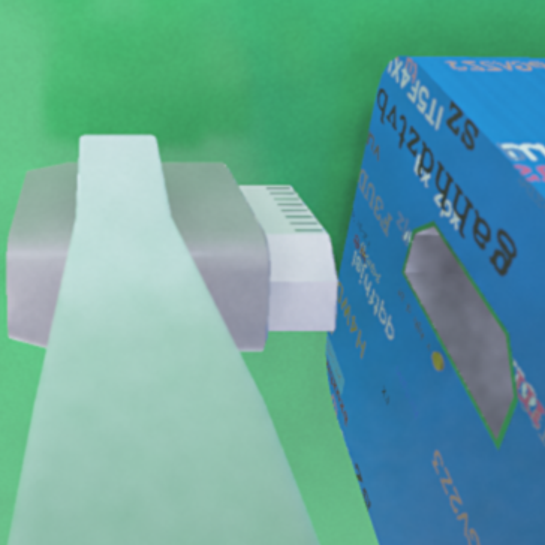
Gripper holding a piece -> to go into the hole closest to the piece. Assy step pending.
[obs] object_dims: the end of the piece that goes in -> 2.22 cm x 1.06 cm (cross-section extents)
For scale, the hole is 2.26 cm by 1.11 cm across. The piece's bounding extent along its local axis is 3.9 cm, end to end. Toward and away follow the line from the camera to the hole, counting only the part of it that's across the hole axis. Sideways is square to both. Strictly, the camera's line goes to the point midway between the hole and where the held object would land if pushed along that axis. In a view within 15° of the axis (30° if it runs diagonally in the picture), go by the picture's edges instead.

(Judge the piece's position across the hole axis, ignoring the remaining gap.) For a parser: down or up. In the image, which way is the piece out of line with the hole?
up
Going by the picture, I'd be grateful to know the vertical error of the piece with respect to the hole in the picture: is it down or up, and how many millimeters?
Up, 7.4 mm
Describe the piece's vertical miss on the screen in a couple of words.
Too far up
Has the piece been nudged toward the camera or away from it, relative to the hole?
Away from it
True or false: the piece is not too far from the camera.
False
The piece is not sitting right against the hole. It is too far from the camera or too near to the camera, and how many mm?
Too far from the camera, by 10.7 mm.
